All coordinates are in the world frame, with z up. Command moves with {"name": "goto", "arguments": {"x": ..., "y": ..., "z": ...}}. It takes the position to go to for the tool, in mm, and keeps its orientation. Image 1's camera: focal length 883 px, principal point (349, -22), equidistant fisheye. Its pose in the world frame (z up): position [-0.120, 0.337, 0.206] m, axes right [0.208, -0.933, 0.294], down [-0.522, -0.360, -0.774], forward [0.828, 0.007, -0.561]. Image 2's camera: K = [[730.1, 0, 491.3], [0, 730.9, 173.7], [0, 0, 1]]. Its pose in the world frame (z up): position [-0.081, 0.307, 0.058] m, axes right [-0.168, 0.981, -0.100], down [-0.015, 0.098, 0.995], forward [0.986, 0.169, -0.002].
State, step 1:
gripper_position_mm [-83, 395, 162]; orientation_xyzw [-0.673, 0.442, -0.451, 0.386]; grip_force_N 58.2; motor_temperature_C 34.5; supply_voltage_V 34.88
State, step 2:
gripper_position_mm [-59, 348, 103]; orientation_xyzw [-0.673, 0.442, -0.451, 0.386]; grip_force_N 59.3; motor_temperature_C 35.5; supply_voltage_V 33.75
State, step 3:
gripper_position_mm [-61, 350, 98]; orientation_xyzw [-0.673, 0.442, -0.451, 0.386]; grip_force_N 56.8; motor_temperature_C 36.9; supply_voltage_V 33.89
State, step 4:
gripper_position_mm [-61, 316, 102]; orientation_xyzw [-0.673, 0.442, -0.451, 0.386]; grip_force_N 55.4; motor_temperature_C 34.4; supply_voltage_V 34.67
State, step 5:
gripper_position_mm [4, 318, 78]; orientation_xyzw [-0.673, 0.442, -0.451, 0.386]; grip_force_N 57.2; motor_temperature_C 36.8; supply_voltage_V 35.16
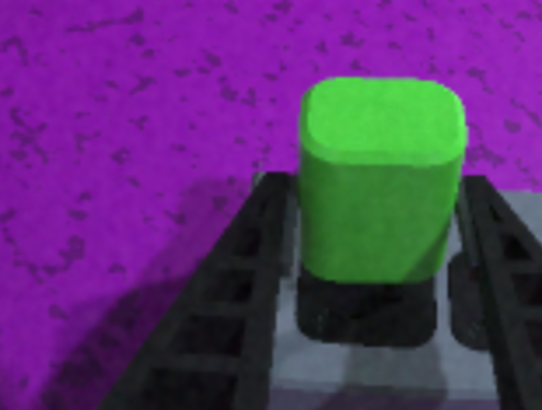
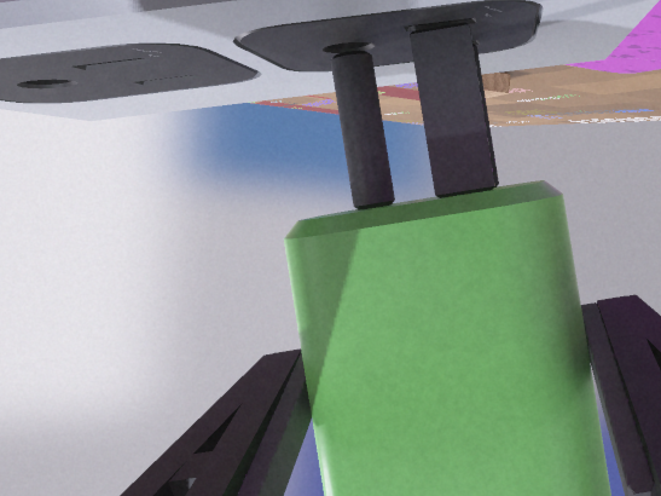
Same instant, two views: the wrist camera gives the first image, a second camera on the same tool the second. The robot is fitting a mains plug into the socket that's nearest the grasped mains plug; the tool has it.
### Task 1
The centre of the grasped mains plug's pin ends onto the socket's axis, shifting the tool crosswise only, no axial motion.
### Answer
{"name": "goto", "arguments": {"x": 4, "y": 318, "z": 78}}
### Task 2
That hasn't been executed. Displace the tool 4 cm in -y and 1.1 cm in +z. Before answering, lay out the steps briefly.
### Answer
Now at [4, 318, 78]
Move by [0, -40, 11]
x: 4 + 0 = 4
y: 318 - 40 = 278
z: 78 + 11 = 89
So: {"name": "goto", "arguments": {"x": 4, "y": 278, "z": 89}}
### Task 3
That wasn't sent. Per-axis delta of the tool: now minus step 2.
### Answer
[63, -30, -25]
